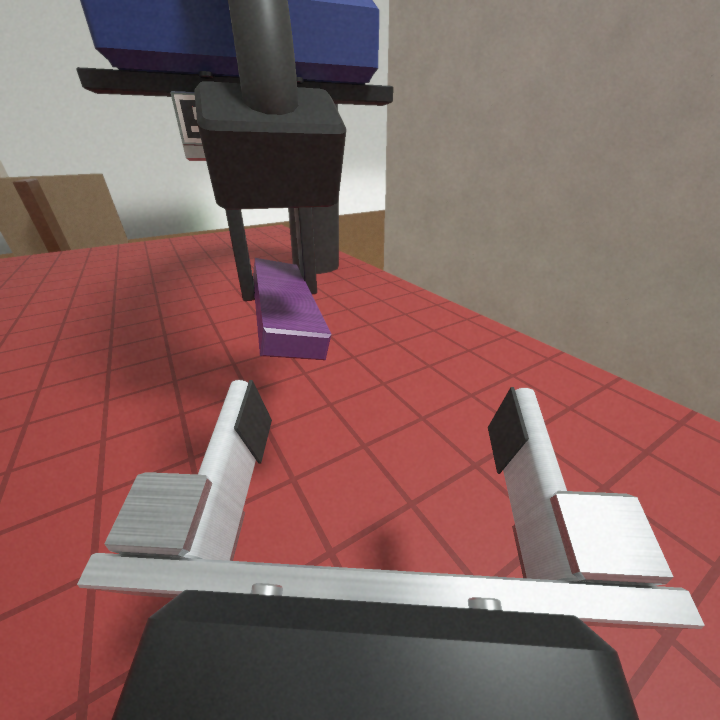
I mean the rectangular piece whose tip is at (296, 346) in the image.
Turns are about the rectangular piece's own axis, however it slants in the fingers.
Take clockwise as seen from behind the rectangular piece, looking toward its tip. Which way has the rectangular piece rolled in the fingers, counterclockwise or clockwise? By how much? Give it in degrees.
counterclockwise, 14 degrees
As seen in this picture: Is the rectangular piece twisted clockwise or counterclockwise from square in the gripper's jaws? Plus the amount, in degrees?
clockwise, 14 degrees
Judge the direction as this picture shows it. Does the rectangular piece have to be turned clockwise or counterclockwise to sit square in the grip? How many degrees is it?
counterclockwise, 14 degrees
